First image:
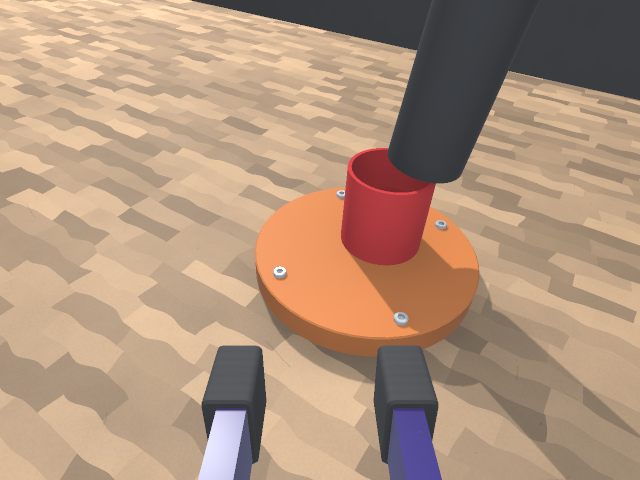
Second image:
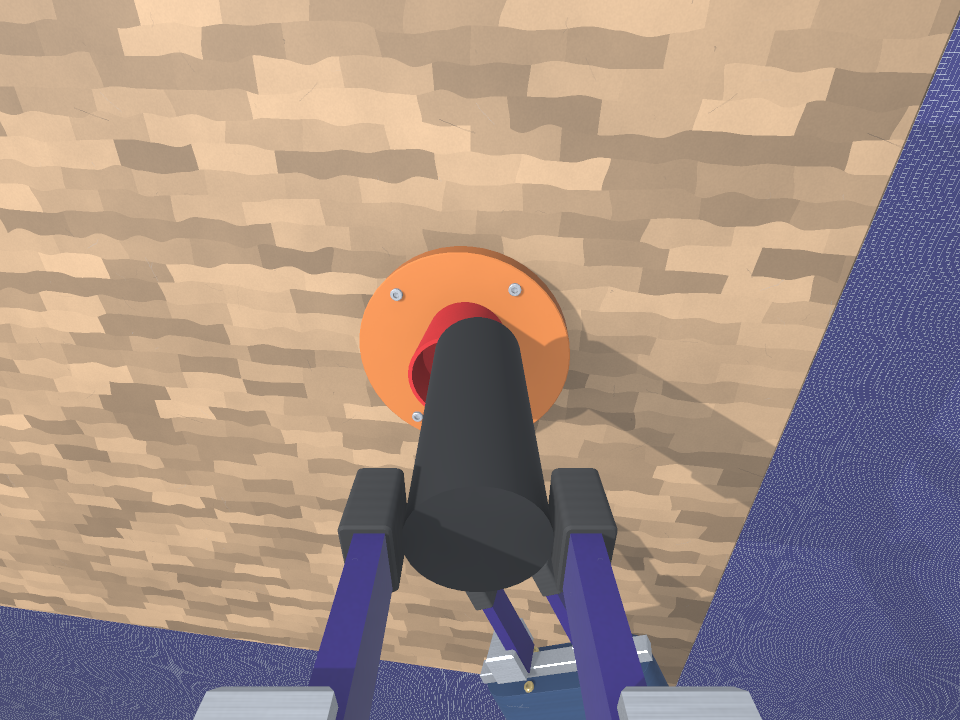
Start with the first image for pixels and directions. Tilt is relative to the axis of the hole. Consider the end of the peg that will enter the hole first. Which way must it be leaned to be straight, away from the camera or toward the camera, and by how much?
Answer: Toward the camera, 2°
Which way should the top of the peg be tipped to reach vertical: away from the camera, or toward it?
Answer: away
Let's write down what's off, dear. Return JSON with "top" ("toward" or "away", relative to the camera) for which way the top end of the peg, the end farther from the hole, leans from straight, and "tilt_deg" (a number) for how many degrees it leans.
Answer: {"top": "toward", "tilt_deg": 2}
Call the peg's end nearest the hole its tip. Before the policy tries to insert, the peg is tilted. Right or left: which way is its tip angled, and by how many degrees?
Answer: Left, 6 degrees
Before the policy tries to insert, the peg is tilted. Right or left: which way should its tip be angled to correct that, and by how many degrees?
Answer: Right, 6 degrees
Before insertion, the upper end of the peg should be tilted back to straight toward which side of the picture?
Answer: Left
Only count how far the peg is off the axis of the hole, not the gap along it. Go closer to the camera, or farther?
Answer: Closer.
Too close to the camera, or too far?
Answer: Too far.
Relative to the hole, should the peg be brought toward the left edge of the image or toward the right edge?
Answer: It should be brought toward the left edge.
